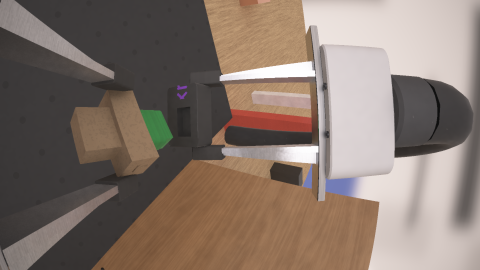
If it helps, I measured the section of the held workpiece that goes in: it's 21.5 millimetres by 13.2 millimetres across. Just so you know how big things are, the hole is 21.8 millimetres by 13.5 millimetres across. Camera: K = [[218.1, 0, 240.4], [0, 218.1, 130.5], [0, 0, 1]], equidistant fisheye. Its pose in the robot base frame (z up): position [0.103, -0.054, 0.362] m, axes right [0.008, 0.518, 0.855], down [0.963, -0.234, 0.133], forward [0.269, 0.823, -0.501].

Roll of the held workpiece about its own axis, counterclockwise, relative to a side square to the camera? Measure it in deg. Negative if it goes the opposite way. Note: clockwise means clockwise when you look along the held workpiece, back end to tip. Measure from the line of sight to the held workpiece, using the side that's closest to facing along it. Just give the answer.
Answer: 31
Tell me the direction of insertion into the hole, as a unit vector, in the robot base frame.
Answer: [0.22, 0.97, -0.05]
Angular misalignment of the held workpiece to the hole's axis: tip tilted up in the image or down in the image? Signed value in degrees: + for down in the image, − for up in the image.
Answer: -2
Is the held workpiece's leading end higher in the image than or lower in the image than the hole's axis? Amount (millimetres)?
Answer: 5.1 mm lower
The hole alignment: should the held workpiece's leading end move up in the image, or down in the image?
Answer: up
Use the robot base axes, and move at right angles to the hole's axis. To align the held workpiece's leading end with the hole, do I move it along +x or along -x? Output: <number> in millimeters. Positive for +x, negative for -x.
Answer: -5.0
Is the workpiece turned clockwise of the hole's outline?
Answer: No.
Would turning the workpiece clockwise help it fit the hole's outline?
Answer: Yes.
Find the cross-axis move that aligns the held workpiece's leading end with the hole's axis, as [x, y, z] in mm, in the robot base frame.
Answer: [-5.0, 1.1, -0.6]
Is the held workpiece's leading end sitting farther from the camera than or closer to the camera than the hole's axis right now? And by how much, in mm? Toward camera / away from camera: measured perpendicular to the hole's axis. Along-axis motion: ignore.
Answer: 0.0 mm
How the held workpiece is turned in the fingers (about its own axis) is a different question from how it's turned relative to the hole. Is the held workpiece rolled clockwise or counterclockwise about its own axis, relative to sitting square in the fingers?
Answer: counterclockwise
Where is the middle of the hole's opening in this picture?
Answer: x=183, y=121
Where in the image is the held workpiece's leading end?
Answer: x=162, y=129
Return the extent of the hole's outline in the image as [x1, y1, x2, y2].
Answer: [177, 106, 191, 136]
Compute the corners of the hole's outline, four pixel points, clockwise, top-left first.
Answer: x=177, y=108, x=190, y=106, x=191, y=136, x=177, y=136
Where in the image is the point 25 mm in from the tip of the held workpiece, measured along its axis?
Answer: x=130, y=131
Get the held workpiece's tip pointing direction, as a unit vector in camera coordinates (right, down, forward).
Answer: [0.49, -0.06, 0.87]
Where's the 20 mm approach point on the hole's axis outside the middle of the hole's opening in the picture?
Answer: x=164, y=121
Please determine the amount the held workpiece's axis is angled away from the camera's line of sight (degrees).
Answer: 50
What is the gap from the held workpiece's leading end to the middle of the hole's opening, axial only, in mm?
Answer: 21.8
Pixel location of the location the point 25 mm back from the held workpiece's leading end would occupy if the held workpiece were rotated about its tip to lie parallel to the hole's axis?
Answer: x=131, y=130
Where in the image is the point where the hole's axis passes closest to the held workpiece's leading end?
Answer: x=162, y=121
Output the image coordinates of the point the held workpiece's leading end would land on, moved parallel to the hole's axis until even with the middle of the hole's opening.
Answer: x=183, y=128
